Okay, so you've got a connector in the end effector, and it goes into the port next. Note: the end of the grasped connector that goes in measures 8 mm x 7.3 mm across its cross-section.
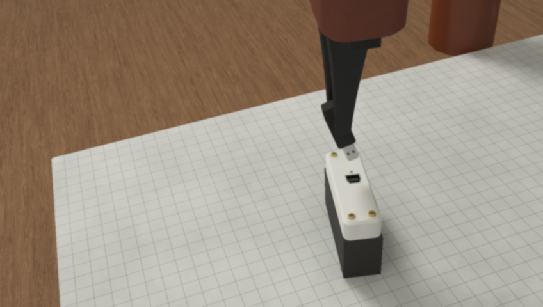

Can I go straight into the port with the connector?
No. Tilt the connector's rear end 21 deg right and 3 deg toward the camera, pivoting on its tip. Shift the connector 0.6 mm right. Then guide it straight in.

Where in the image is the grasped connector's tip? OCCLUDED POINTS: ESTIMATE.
(352, 156)

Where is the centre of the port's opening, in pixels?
(353, 178)

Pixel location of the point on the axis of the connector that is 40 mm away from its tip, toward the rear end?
(329, 105)

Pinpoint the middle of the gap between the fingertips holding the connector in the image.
(338, 122)

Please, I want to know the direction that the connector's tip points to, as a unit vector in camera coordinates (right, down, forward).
[0.41, 0.77, 0.49]

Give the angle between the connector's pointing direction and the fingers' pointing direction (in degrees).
23 deg

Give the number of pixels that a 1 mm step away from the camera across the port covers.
1.0

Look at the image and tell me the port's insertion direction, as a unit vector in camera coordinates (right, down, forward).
[0.08, 0.78, 0.62]

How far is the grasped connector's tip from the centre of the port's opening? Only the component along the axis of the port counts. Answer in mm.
18.3 mm

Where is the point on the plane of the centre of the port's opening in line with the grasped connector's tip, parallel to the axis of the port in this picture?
(352, 178)

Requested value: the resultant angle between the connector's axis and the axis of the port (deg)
21 deg

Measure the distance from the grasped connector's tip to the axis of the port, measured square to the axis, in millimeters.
0.6 mm
